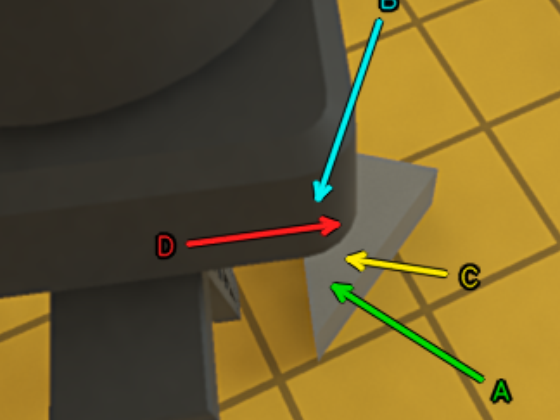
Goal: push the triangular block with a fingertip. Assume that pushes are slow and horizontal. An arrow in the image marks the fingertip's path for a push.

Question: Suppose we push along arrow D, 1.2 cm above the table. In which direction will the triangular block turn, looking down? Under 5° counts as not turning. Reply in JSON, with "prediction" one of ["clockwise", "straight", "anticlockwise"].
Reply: {"prediction": "straight"}
